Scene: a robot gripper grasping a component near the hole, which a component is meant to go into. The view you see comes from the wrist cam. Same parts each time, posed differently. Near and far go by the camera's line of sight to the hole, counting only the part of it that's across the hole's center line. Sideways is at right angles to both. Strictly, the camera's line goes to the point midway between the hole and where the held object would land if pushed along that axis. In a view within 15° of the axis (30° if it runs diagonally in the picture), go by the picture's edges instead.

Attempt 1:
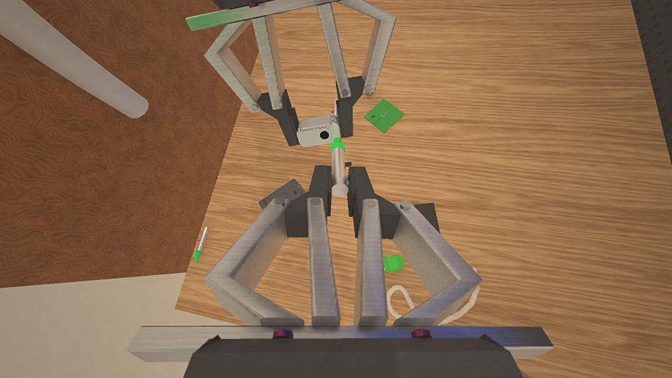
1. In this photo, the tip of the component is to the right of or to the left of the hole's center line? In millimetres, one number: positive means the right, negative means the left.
9.2
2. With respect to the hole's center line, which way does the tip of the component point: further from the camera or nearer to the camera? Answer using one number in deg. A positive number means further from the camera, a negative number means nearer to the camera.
0
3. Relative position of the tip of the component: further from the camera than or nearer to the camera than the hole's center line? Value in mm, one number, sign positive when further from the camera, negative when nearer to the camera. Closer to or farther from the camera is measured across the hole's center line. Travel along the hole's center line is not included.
4.0
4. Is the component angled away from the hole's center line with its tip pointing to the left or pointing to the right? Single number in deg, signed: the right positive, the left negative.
0
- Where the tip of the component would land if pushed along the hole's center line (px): (337, 140)

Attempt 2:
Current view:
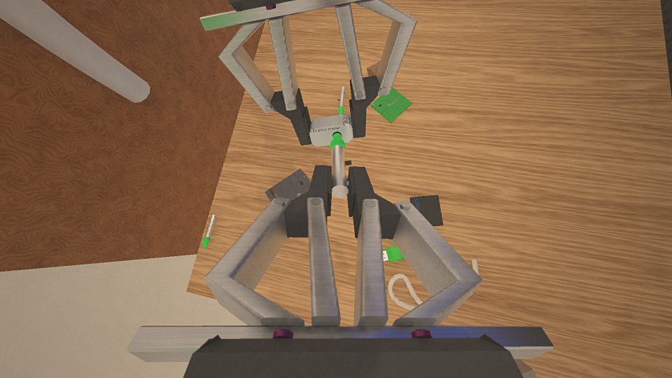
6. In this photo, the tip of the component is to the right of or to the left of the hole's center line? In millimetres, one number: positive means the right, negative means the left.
0.0
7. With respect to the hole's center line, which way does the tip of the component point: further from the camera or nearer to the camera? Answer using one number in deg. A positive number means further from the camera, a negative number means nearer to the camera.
0
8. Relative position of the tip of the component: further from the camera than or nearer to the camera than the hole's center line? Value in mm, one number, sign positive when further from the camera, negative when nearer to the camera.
0.1
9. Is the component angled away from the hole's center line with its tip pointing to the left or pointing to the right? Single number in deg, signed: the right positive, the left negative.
0
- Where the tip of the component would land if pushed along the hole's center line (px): (337, 135)

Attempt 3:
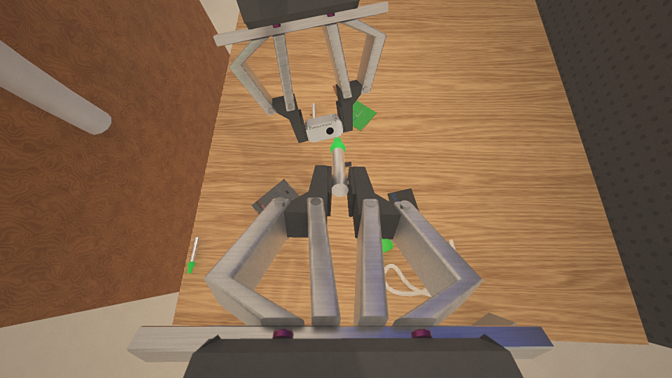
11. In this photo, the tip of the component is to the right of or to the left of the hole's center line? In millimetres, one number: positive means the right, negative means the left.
2.3
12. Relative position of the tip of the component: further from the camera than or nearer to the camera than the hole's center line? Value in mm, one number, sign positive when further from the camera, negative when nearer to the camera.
-5.1
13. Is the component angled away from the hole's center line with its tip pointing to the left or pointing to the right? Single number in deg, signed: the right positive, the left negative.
10
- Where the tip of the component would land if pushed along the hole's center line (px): (330, 124)
